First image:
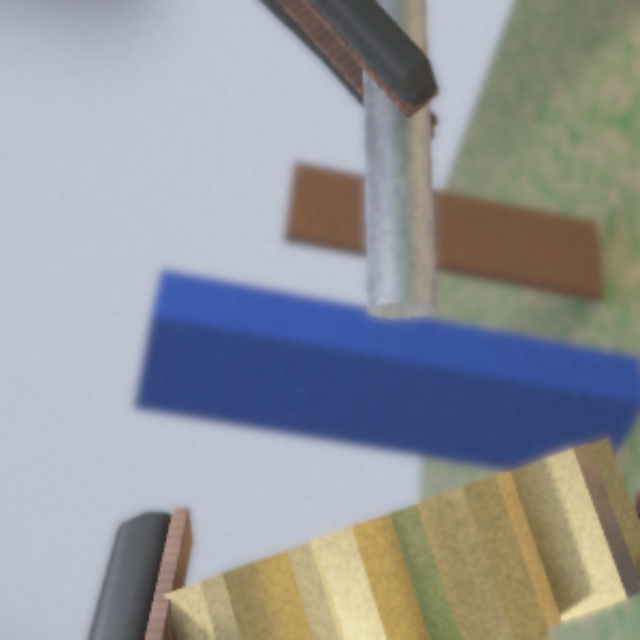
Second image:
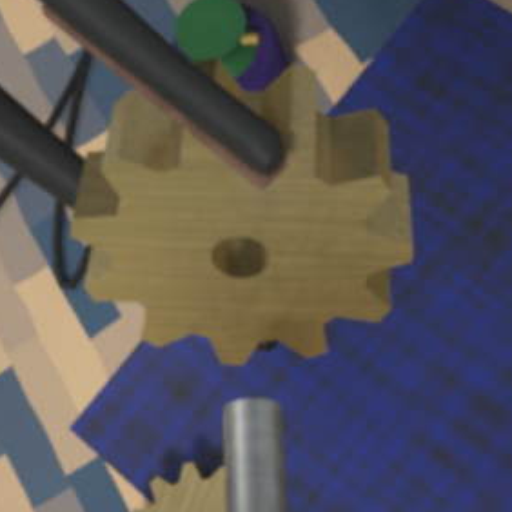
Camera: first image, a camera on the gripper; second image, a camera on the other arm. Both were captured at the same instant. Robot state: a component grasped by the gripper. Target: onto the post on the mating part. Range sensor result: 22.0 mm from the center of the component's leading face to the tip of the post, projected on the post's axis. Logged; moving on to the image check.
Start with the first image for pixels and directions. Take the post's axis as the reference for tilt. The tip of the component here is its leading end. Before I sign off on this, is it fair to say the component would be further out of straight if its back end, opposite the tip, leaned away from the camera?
Yes
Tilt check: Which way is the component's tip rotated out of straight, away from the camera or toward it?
The tip is rotated 4° toward the camera.
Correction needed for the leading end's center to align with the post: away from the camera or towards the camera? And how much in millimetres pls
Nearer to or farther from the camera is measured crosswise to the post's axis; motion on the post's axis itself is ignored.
away, 0.9 mm
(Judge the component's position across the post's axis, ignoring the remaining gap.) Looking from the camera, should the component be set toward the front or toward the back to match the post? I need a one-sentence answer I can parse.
It should be set toward the back.
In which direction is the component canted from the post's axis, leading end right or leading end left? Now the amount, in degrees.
left, 17°
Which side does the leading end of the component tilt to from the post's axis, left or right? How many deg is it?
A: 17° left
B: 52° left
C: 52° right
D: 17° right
A
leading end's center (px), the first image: (390, 514)
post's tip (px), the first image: (402, 310)
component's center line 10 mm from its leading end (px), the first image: (421, 610)
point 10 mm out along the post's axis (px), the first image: (404, 400)
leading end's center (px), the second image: (240, 257)
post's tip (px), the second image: (252, 408)
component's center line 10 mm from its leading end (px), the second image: (243, 209)
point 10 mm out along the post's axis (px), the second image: (250, 340)
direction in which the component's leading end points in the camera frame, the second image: [-0.05, 0.72, -0.69]
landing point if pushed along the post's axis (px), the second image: (245, 404)
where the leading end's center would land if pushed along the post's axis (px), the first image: (386, 309)
